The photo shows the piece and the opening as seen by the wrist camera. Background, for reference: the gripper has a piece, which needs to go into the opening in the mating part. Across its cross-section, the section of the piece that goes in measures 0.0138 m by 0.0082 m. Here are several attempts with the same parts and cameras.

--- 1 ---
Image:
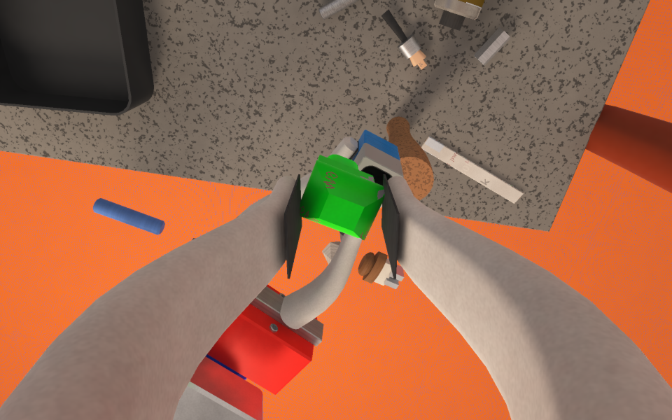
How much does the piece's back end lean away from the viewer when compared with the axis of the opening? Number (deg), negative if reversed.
-6
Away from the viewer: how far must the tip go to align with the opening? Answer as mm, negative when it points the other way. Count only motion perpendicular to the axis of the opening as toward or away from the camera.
7.2
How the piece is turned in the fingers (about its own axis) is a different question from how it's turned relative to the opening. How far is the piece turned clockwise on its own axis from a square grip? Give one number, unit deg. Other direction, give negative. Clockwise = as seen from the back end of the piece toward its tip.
22
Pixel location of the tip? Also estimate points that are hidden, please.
(341, 165)
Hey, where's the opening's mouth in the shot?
(376, 179)
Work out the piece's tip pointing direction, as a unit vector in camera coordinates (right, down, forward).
[0.01, -0.35, 0.94]

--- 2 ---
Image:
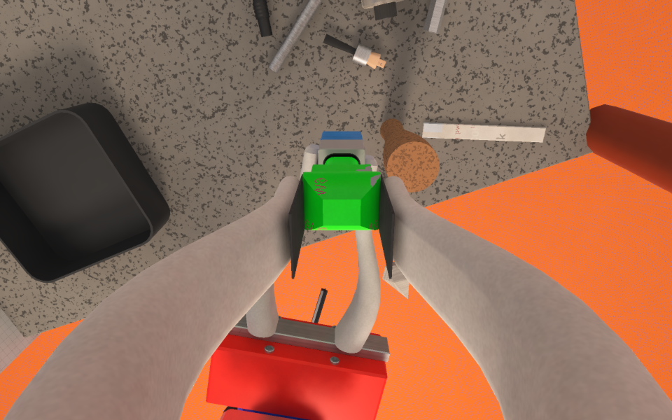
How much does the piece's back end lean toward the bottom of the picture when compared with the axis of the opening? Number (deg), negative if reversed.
0
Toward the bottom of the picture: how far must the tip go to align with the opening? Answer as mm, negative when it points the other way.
0.0
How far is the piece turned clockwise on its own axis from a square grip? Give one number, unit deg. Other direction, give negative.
0
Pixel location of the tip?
(341, 165)
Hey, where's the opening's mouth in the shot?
(341, 164)
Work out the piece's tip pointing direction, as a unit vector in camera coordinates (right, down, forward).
[0.01, -0.35, 0.94]

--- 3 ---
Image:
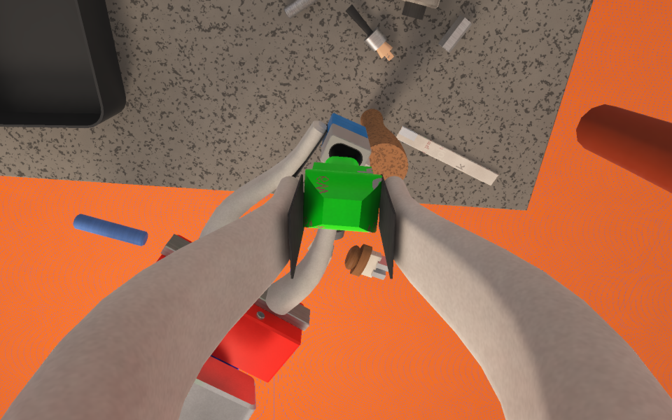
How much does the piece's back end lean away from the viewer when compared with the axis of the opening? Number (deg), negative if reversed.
-5
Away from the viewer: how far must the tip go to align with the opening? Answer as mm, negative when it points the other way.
0.9
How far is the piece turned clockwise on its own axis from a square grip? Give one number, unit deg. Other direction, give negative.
5
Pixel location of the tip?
(341, 165)
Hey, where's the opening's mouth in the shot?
(345, 156)
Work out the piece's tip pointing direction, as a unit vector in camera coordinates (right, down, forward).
[0.01, -0.35, 0.94]

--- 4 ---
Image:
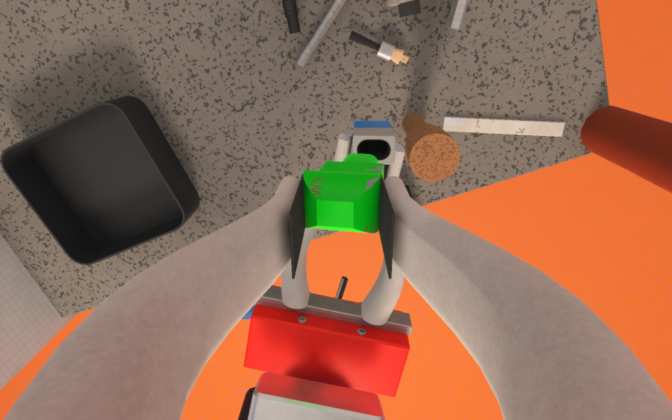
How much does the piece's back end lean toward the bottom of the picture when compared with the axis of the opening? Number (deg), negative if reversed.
2
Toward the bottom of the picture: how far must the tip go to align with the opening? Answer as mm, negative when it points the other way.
0.1
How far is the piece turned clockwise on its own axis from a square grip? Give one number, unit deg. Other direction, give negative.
0
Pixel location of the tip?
(361, 161)
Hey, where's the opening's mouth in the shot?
(373, 149)
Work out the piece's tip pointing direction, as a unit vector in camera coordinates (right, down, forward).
[0.20, -0.38, 0.90]

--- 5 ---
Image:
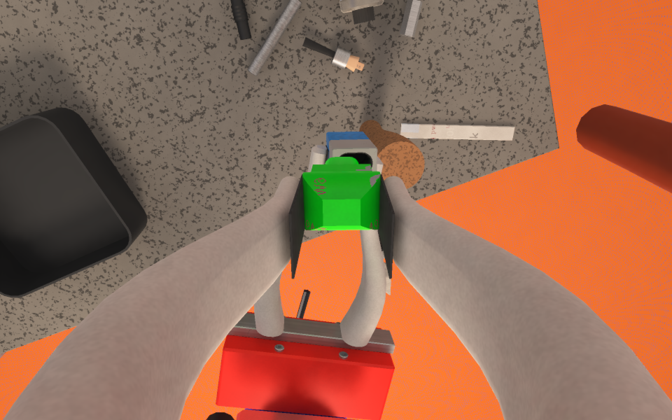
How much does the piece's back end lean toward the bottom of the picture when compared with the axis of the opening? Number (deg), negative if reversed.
0
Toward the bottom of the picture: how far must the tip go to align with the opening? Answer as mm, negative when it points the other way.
1.1
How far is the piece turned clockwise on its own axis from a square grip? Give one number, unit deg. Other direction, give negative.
-1
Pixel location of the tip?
(341, 165)
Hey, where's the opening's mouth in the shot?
(354, 163)
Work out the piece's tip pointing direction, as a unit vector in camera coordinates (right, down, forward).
[0.01, -0.35, 0.94]

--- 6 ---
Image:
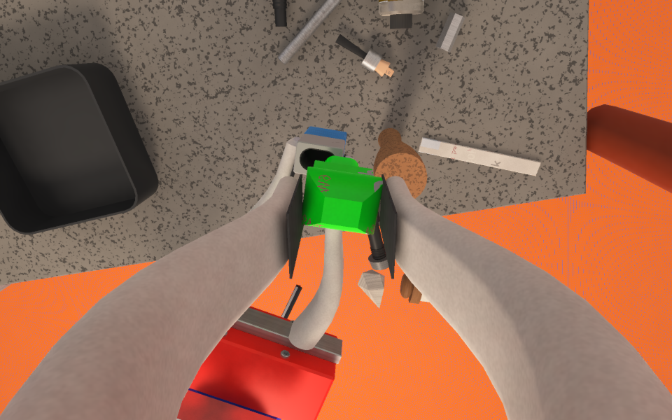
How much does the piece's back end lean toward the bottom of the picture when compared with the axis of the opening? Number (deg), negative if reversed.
1
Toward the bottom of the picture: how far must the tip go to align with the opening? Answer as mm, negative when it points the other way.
-1.4
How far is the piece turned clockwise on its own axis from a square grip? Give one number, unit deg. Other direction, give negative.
9
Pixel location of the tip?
(341, 165)
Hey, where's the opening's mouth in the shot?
(318, 160)
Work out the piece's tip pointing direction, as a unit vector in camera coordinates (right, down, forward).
[0.01, -0.35, 0.94]

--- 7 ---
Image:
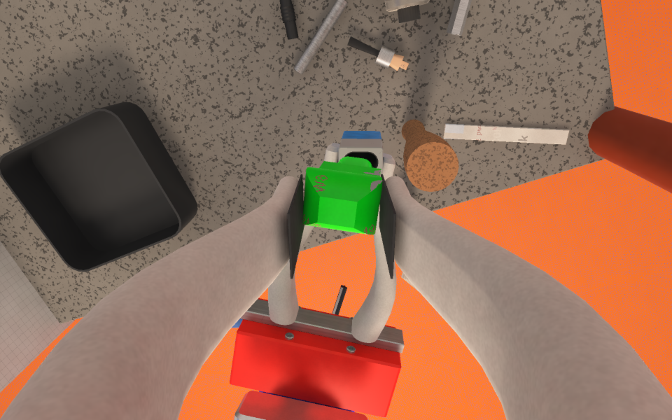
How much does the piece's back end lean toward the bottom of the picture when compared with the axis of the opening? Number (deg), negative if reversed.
0
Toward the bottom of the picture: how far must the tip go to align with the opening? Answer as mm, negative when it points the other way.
1.5
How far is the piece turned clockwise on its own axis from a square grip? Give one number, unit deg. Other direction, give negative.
6
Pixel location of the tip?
(355, 165)
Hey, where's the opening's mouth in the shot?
(360, 162)
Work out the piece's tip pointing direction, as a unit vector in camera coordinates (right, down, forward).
[0.14, -0.34, 0.93]

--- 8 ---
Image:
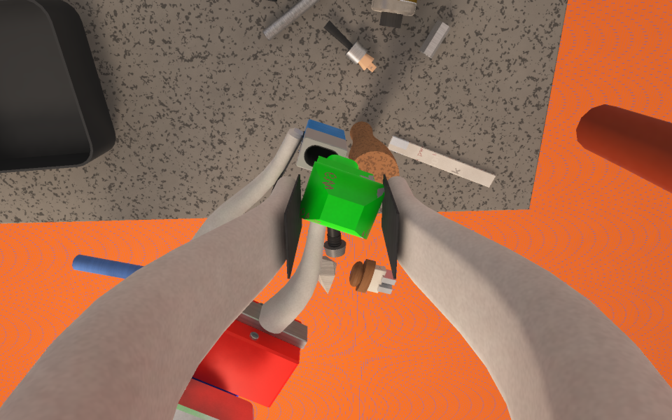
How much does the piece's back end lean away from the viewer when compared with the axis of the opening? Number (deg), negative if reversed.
-2
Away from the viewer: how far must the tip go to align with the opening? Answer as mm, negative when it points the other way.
-1.1
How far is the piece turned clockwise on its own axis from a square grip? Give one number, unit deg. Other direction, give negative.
19
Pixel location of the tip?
(341, 165)
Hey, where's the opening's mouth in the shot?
(321, 158)
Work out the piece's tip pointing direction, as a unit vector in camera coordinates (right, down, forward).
[0.01, -0.35, 0.94]
